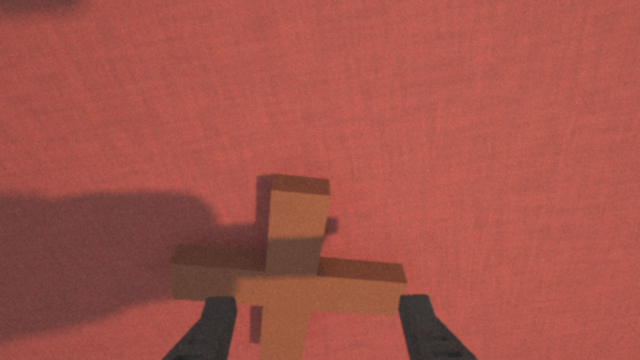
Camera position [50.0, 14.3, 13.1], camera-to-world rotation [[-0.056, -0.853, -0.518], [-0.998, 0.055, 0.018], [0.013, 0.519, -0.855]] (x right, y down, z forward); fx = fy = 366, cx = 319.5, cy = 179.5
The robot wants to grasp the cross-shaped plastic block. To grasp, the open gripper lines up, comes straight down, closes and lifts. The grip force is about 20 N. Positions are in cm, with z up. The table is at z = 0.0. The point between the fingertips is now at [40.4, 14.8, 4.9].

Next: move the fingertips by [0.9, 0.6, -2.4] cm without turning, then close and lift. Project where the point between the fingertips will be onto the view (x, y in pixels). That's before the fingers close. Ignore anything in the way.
[300, 234]

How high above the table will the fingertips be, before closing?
2.5 cm

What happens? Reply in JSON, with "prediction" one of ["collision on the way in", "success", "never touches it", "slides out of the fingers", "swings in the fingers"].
{"prediction": "never touches it"}
